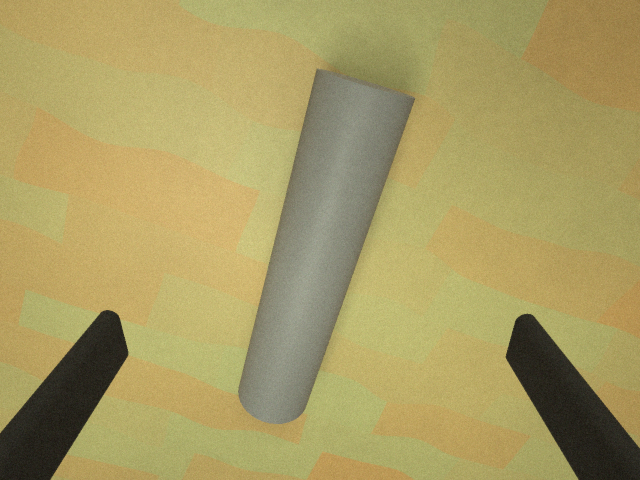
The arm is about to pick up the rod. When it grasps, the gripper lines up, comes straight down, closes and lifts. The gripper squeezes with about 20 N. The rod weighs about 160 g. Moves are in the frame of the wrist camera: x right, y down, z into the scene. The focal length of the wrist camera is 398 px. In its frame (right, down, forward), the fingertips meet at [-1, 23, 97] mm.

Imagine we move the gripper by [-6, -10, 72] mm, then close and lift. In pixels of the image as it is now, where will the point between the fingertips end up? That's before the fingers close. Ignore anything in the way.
[303, 270]

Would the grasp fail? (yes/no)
yes

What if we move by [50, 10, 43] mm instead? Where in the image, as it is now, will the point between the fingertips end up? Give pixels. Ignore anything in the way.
[460, 334]

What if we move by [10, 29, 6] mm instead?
[356, 438]

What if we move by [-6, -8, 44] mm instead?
[300, 280]

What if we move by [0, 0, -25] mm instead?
[316, 365]
